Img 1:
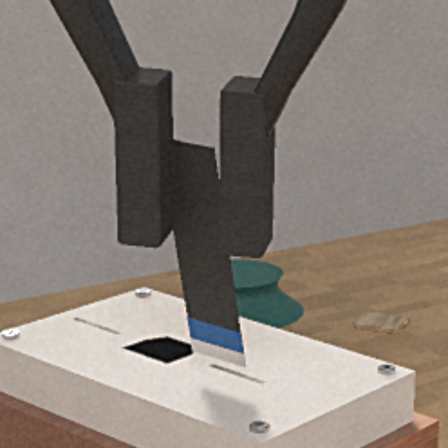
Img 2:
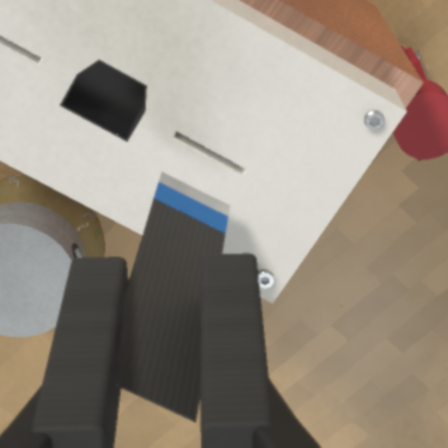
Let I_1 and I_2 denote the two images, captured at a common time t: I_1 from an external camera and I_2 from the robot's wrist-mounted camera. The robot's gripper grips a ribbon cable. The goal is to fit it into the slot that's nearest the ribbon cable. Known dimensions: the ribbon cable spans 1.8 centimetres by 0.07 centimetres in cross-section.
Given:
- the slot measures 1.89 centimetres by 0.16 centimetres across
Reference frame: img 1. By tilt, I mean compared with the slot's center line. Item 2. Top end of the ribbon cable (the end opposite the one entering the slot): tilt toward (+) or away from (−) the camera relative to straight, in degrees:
7°
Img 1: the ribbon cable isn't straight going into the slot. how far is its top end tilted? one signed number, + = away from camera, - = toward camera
-7°
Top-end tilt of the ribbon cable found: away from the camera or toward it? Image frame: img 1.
The top end is tilted 7° toward the camera.
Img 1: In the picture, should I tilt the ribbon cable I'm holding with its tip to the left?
Yes
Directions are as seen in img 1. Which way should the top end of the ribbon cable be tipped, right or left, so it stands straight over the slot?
It should be tipped right.
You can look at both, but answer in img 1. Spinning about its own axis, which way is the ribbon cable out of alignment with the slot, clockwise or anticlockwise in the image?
It's out anticlockwise.
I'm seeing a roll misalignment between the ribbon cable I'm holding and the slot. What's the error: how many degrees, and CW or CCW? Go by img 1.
2° CCW
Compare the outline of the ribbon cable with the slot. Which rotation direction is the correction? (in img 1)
Clockwise
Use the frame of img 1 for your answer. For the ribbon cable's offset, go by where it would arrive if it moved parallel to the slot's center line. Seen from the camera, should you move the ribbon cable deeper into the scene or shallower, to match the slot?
Deeper
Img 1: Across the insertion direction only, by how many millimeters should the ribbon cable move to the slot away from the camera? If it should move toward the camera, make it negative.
+5.2 mm
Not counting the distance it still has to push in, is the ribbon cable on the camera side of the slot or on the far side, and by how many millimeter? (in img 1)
On the camera side, 5.2 mm.
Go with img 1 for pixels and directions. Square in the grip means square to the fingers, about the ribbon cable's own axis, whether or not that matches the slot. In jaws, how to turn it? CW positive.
-28°
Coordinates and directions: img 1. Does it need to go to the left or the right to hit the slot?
right
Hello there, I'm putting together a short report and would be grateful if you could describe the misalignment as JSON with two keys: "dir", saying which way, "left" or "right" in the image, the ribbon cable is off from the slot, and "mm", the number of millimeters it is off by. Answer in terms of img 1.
{"dir": "left", "mm": 4.5}
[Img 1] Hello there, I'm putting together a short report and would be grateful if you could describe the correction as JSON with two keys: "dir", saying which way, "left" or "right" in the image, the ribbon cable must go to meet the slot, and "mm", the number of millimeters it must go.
{"dir": "right", "mm": 4.5}
